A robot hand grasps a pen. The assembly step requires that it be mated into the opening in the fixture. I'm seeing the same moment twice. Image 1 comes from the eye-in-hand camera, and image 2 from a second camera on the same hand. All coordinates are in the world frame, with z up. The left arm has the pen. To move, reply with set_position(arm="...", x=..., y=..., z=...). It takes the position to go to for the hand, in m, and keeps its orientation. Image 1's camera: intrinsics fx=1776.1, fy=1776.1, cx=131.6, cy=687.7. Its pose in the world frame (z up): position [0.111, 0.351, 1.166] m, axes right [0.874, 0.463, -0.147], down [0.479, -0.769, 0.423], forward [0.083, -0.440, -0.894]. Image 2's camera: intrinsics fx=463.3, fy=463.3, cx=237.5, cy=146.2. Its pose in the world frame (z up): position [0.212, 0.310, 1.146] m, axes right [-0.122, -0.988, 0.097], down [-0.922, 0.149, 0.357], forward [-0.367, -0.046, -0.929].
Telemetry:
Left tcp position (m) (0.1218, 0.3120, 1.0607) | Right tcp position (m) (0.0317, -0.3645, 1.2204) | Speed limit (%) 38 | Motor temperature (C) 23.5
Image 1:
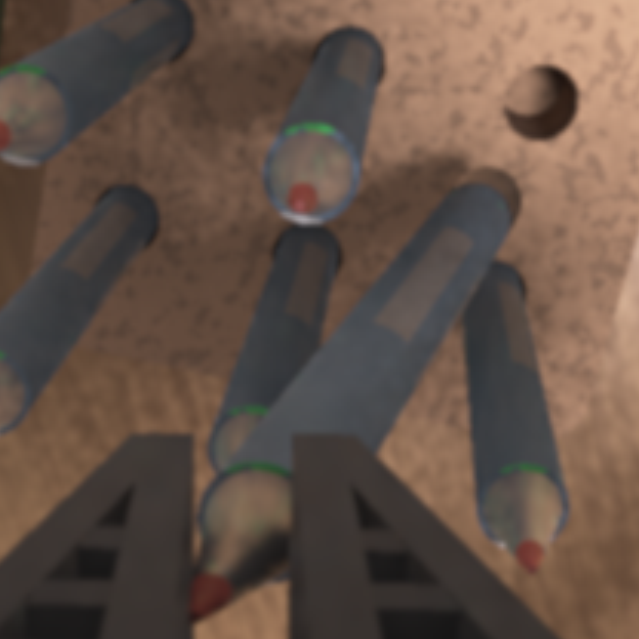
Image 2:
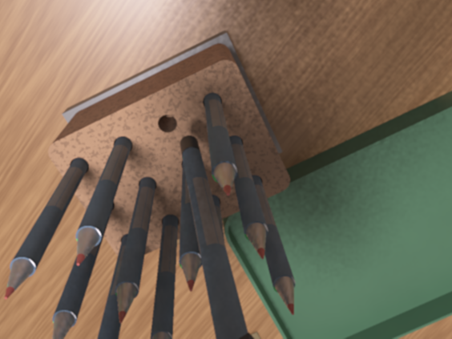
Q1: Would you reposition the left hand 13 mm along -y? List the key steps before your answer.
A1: Now at (0.1218, 0.3120, 1.0607)
Move by (0.0000, -0.0130, 0.0000)
x: 0.1218 + 0.0000 = 0.1218
y: 0.3120 - 0.0130 = 0.2990
z: 1.0607 + 0.0000 = 1.0607
So: set_position(arm="left", x=0.1218, y=0.2990, z=1.0607)

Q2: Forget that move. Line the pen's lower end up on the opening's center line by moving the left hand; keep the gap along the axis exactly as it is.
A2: set_position(arm="left", x=0.1243, y=0.3226, z=1.0607)
